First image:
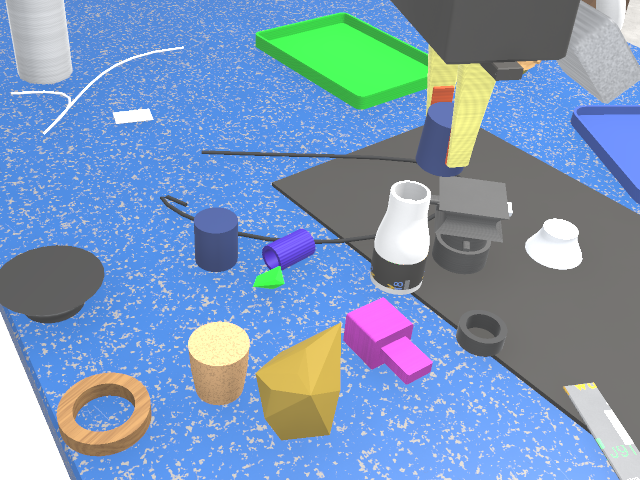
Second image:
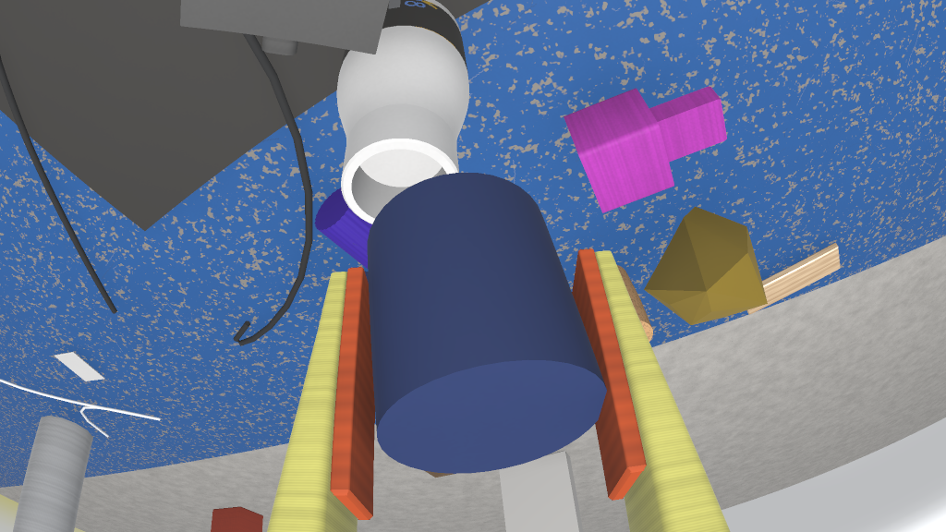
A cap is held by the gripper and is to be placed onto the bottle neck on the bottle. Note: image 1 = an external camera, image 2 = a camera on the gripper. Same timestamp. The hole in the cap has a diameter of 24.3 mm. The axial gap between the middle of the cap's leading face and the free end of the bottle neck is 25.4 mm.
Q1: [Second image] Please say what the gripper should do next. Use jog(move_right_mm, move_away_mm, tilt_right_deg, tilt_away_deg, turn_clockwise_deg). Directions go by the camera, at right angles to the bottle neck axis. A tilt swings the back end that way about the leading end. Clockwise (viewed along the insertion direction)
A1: jog(-9.3, 10.2, -4, 3, 0)

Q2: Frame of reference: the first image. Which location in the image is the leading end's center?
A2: [439, 162]

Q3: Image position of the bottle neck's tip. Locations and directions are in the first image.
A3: [410, 191]

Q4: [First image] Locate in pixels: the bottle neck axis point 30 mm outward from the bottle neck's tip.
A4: [418, 146]

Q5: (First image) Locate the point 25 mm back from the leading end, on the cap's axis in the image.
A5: [450, 124]

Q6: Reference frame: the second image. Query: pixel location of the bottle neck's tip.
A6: [400, 188]

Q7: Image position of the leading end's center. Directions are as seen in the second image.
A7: [457, 244]

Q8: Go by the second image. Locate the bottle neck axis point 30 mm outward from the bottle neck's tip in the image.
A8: [399, 311]

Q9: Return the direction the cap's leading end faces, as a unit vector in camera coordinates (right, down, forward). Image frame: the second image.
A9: [-0.16, -0.71, 0.69]

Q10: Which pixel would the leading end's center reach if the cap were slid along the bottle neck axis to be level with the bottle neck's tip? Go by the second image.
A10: [448, 145]

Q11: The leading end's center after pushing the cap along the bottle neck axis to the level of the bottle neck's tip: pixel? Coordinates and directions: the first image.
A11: [431, 200]
